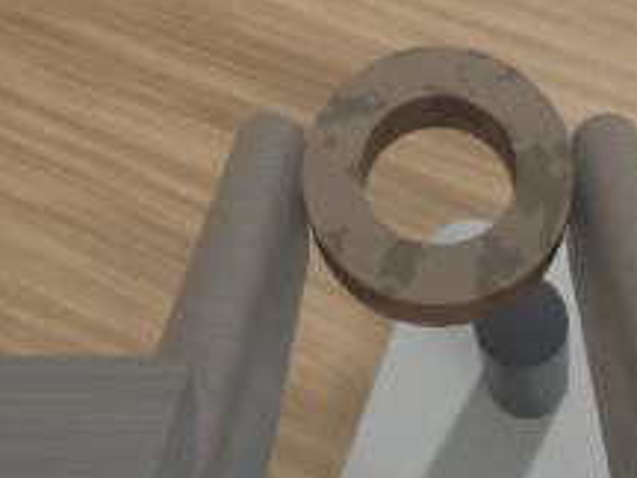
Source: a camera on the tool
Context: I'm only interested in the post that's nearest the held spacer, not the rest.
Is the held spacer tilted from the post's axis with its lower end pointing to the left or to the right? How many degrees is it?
5.1° left

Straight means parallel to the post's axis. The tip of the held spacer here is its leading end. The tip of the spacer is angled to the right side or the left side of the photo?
It is angled to the left side.

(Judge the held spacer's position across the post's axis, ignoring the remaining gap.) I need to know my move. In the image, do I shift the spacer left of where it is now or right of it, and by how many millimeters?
Right of it, 5 mm

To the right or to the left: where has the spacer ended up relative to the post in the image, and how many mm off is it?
To the left, 5 mm

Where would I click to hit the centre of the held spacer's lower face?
[438, 196]

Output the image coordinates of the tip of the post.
[520, 320]

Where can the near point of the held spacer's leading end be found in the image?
[459, 326]

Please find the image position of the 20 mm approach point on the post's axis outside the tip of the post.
[511, 245]

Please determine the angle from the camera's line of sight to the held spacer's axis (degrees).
21.2

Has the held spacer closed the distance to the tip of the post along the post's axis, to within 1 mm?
no

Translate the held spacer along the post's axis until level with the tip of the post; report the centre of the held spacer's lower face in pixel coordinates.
[468, 322]

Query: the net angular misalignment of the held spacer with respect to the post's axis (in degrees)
5.2
